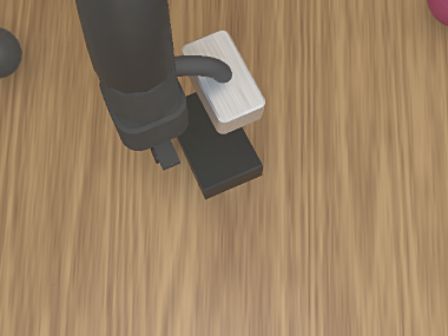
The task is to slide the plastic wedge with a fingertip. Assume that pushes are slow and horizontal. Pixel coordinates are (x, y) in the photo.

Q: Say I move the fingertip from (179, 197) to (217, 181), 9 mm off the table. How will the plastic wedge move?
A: It slides, and turns counterclockwise by about 15° (seen from above).

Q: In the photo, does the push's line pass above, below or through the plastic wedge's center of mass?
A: Below it

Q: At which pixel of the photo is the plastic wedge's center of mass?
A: (217, 149)

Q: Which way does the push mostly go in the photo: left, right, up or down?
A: right
